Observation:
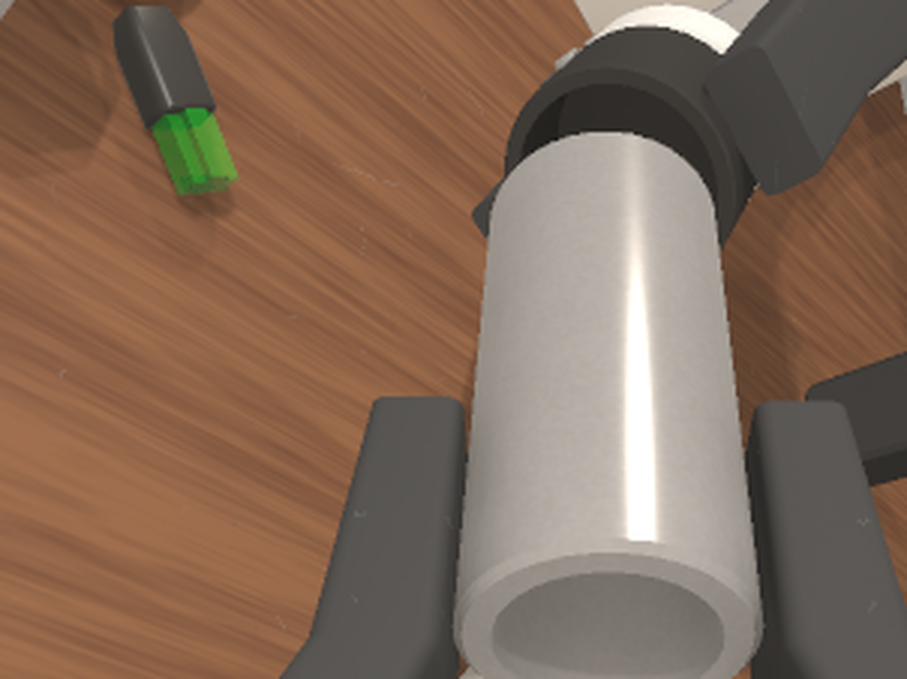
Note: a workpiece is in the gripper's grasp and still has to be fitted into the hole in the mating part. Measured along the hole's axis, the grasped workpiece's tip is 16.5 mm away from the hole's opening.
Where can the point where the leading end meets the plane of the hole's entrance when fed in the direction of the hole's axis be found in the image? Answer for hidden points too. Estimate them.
(641, 182)

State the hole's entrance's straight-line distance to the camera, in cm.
15.8 cm

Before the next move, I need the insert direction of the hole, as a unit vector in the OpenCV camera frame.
[0.36, -0.62, 0.70]

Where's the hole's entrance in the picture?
(615, 191)

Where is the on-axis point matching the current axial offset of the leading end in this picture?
(574, 243)

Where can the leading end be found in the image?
(602, 234)

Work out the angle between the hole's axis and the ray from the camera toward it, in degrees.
29 degrees

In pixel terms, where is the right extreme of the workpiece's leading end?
(715, 230)

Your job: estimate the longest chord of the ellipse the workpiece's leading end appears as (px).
226 px

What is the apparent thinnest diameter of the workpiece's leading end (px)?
189 px

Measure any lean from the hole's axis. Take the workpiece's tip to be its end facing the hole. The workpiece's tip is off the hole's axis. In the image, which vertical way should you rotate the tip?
Down

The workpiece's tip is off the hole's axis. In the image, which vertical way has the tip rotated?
Up

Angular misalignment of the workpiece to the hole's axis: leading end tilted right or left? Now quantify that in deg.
left, 19 degrees

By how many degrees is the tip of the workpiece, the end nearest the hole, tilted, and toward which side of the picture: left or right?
19° to the left

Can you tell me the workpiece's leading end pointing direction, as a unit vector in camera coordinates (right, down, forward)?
[0.02, -0.78, 0.62]
